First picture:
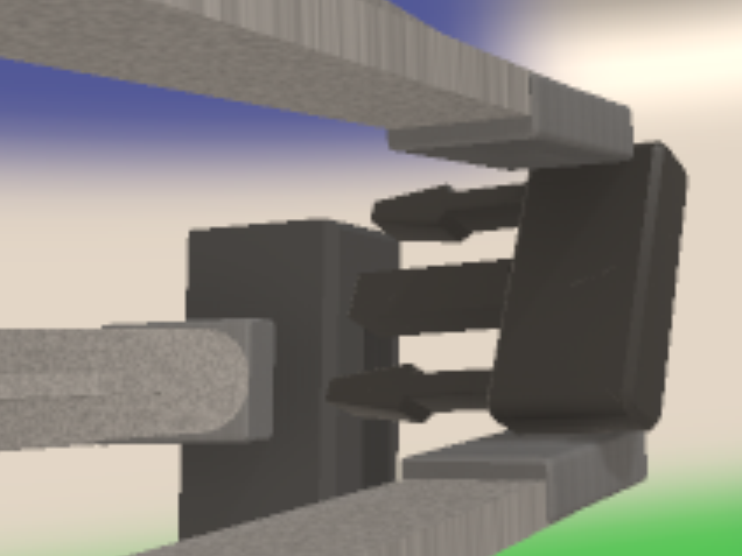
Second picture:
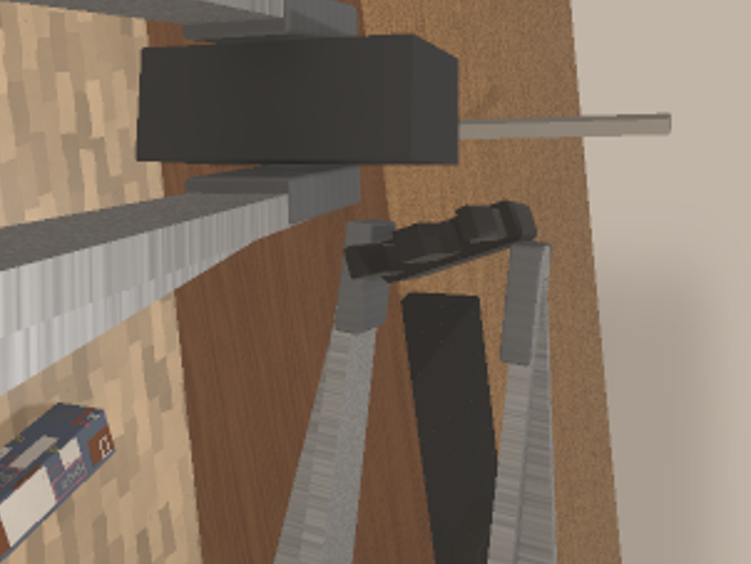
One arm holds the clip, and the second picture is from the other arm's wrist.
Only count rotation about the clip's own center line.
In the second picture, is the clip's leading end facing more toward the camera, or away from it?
Toward
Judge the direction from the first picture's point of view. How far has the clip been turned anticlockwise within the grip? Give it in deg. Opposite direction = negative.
-25
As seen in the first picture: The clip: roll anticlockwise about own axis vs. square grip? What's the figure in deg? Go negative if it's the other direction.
-25
